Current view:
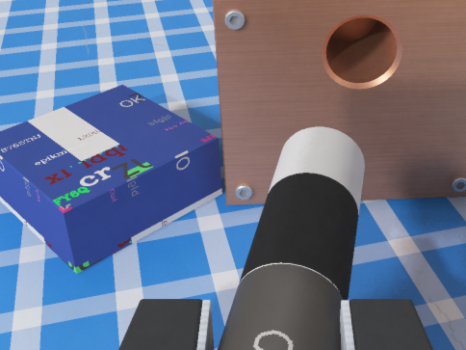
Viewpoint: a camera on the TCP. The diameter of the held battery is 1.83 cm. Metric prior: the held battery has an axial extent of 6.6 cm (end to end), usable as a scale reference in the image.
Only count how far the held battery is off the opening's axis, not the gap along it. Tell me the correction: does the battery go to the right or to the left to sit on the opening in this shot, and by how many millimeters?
To the right, 15.5 millimeters
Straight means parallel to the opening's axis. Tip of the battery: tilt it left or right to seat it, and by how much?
Left by 12°
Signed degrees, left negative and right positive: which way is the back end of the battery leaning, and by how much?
-12°
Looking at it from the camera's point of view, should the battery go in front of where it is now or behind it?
front
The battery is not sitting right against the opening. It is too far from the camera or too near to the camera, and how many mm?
Too far from the camera, by 3.2 mm.
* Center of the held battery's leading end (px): [322, 162]
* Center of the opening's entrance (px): [362, 53]
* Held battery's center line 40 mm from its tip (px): [292, 293]
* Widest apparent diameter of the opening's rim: 72 px
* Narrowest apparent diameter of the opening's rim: 64 px
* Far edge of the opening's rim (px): [369, 83]
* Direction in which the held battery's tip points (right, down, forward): [0.19, -0.50, 0.84]
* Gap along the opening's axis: 41.1 mm
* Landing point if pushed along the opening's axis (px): [308, 78]
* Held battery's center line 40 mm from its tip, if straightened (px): [345, 294]
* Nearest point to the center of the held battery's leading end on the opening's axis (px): [390, 132]
